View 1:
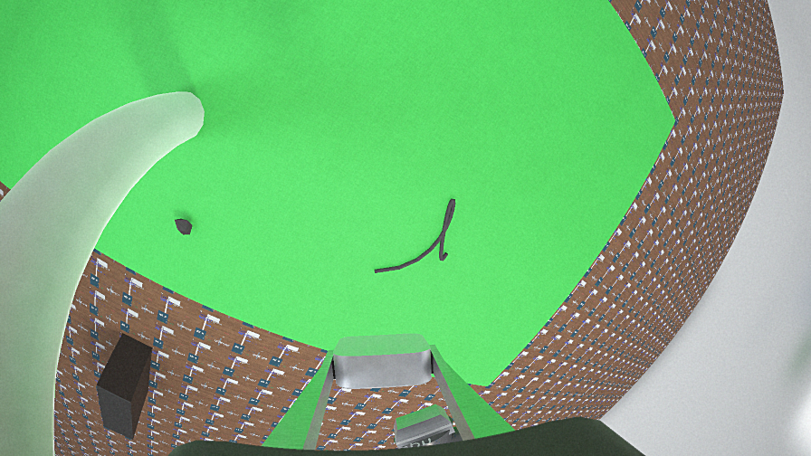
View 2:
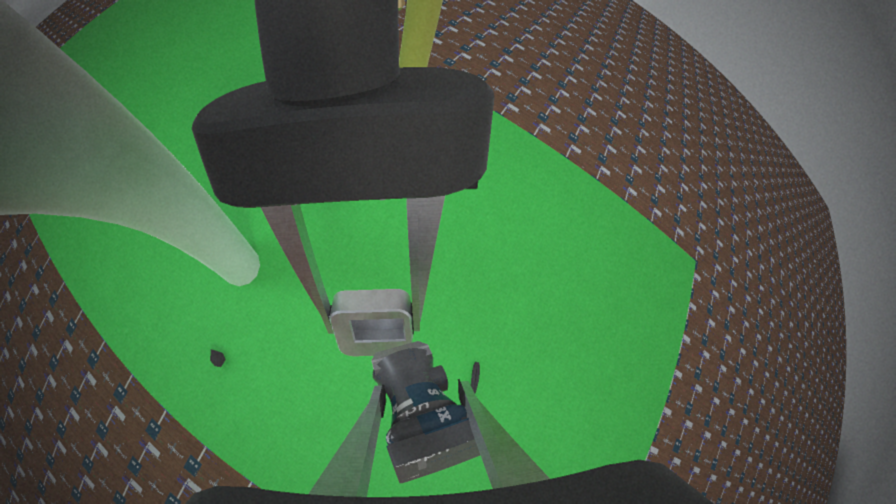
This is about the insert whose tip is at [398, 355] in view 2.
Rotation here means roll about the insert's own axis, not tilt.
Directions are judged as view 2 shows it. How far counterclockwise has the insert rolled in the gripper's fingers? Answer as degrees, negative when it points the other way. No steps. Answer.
0
